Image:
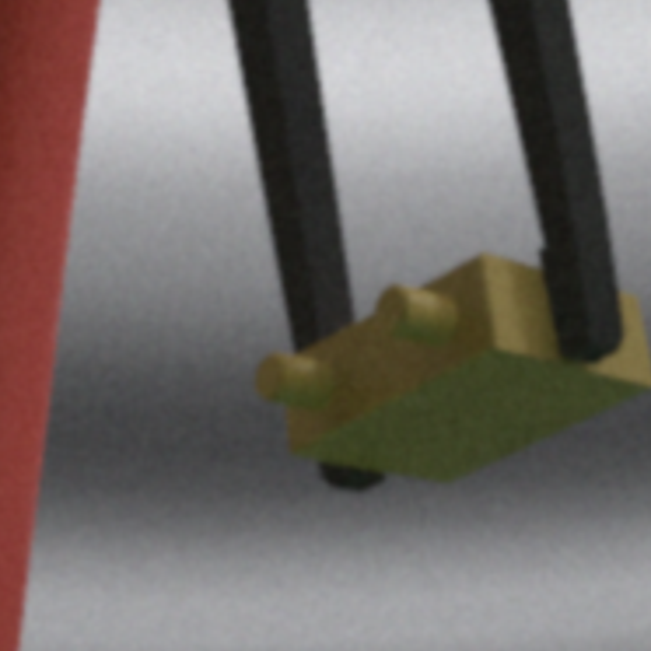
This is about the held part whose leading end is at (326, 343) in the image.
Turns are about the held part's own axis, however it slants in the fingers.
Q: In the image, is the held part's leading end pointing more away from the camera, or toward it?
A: toward
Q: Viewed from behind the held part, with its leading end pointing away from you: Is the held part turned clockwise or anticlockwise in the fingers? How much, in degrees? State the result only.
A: 2.5 degrees anticlockwise
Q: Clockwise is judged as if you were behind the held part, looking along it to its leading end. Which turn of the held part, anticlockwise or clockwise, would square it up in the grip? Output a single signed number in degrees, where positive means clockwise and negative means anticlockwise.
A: +2.5
